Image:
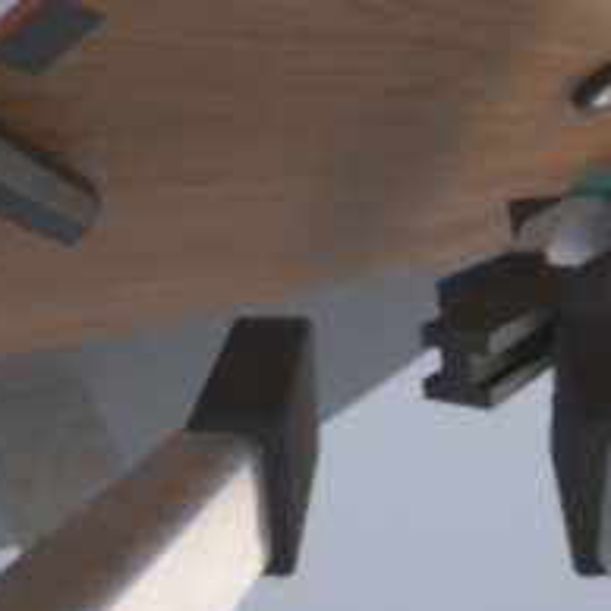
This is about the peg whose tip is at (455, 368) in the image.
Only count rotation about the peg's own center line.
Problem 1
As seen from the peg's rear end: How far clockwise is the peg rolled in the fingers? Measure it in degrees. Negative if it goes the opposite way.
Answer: -8

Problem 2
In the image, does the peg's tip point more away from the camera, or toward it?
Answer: Toward
